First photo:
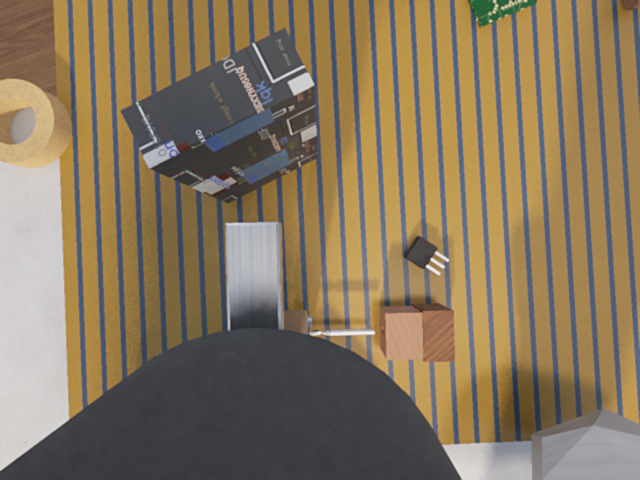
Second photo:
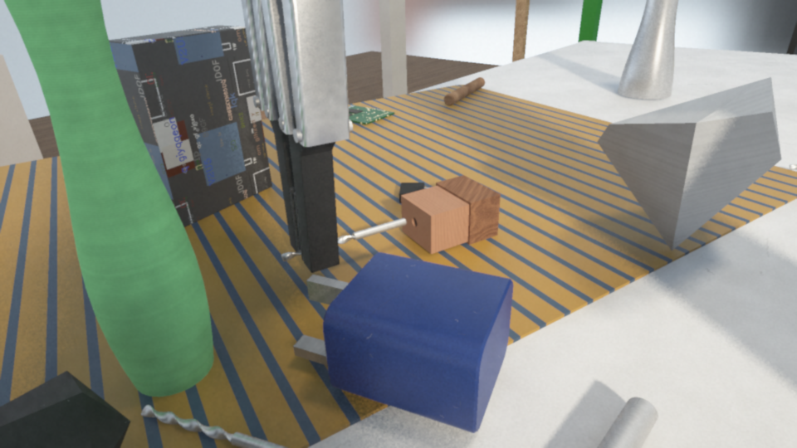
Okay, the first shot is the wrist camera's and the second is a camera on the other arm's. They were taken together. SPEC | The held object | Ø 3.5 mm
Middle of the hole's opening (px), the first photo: [382, 330]
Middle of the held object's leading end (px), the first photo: [374, 331]
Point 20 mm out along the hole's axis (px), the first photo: [350, 331]
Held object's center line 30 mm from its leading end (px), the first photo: [325, 332]
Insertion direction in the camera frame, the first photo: [1.00, -0.02, 0.00]
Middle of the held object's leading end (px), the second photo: [405, 221]
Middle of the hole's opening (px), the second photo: [414, 222]
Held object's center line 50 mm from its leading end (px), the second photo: [305, 251]
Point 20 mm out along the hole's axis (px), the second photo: [377, 233]
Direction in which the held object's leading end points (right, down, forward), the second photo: [0.86, -0.26, 0.43]
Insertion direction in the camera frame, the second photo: [0.86, -0.26, 0.43]
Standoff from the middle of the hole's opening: 0.53 cm
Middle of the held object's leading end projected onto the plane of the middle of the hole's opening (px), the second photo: [414, 218]
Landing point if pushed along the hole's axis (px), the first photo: [383, 331]
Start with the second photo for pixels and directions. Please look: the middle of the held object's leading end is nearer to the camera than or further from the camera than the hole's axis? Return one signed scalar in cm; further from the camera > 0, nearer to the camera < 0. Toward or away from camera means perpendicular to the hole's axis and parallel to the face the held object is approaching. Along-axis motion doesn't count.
-0.10
